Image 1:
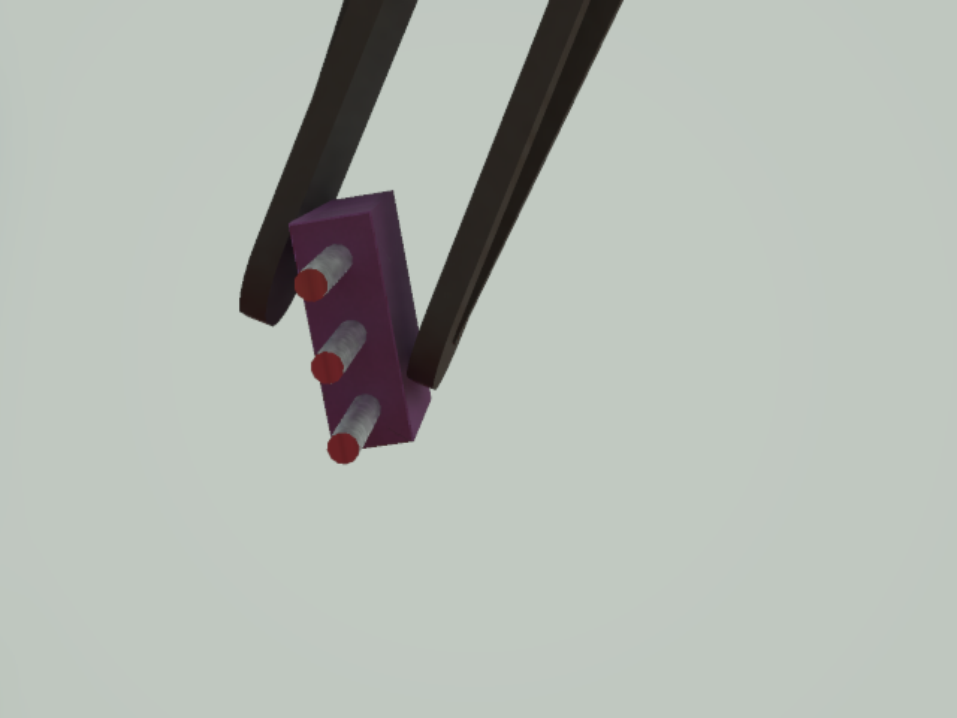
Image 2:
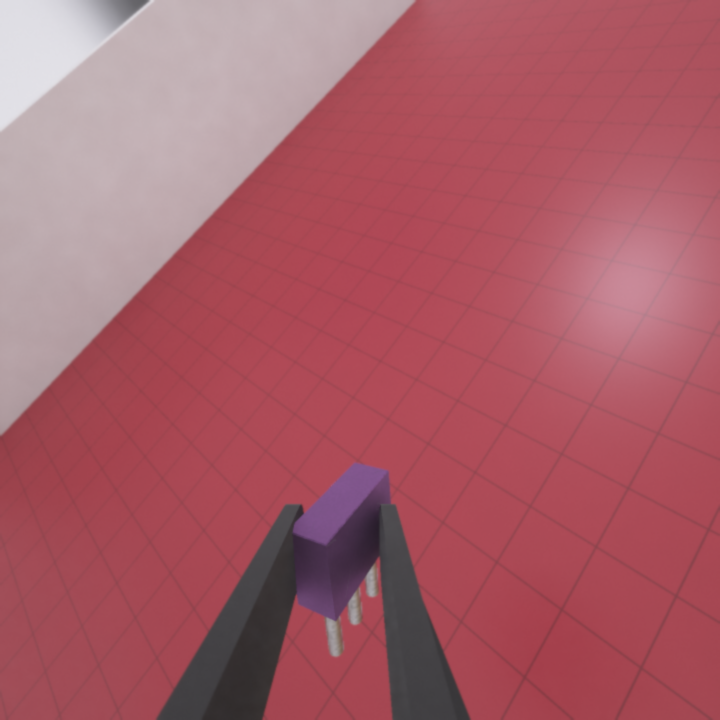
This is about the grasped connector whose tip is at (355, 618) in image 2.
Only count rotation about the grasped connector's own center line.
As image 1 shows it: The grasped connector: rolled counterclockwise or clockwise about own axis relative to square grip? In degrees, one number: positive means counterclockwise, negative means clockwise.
+29
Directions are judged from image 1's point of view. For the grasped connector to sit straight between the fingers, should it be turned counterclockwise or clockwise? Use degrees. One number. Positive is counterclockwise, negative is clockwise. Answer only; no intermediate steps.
-29
